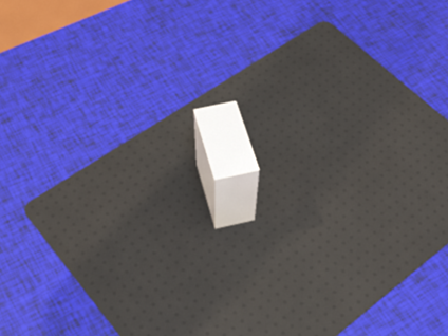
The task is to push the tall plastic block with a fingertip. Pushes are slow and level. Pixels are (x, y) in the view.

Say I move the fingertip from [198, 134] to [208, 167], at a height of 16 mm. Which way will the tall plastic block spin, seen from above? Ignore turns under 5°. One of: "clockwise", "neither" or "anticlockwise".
anticlockwise
